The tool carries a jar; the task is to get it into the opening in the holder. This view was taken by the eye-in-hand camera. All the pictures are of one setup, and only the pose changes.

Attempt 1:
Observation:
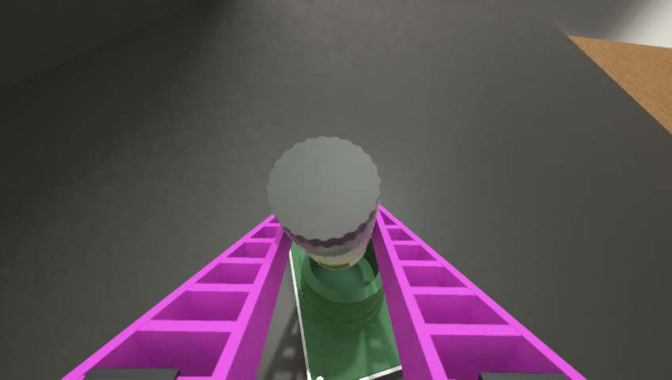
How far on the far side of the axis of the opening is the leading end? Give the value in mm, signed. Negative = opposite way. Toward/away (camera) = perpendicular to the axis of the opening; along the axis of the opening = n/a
1.9
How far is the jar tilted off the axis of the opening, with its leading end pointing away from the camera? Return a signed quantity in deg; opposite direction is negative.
22
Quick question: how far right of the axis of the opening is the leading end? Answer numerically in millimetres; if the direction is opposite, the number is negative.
-6.1
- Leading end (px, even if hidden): (337,238)

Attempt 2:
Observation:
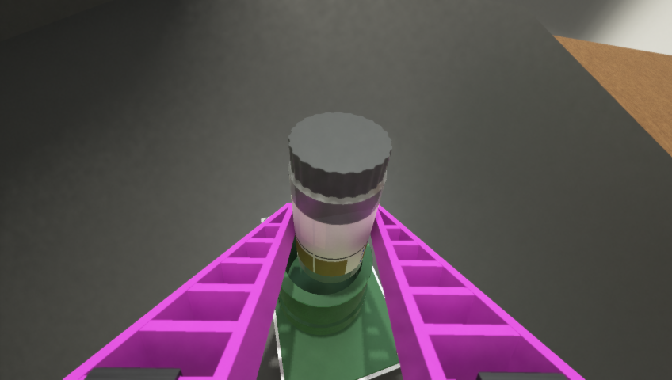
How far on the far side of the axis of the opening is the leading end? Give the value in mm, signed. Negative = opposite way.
-0.8
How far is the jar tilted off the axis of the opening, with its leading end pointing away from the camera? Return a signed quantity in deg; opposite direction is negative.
0
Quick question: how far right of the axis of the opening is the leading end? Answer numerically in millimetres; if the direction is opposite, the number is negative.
4.1
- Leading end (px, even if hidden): (330,252)
